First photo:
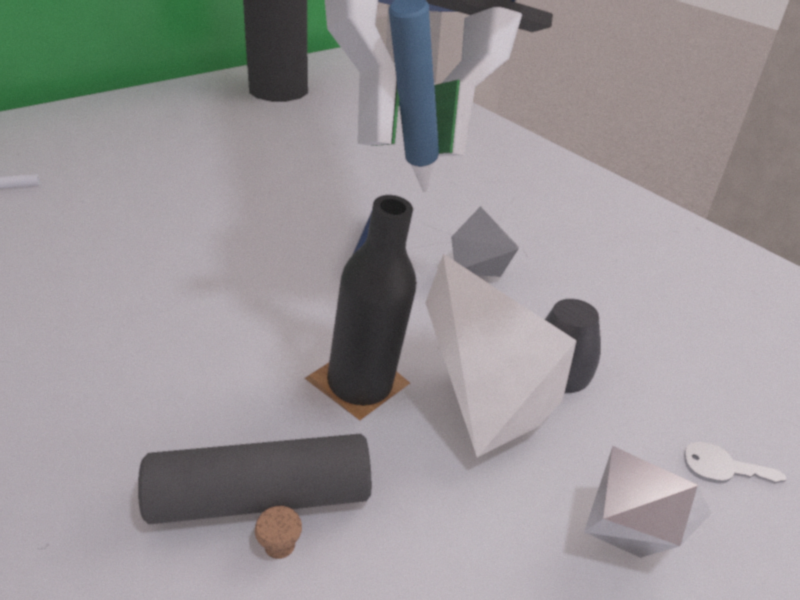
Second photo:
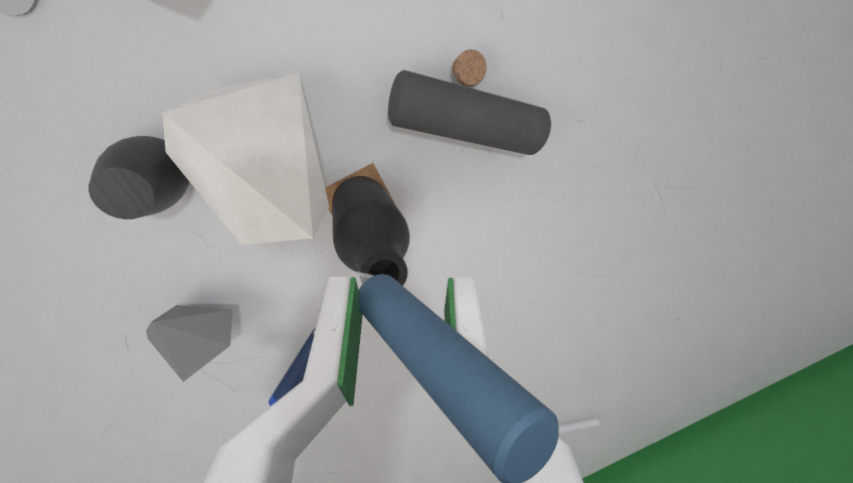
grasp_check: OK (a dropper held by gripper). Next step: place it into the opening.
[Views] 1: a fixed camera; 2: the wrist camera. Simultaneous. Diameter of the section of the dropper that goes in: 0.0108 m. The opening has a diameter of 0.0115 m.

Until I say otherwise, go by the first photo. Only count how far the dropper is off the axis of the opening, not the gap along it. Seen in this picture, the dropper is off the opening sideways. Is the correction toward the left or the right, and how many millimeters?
Toward the left, 12 mm
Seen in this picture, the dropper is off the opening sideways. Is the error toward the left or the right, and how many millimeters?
Toward the right, 12 mm
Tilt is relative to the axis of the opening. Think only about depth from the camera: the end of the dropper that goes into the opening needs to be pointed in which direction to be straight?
Toward the camera
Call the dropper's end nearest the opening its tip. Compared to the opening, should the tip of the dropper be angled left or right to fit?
Left.
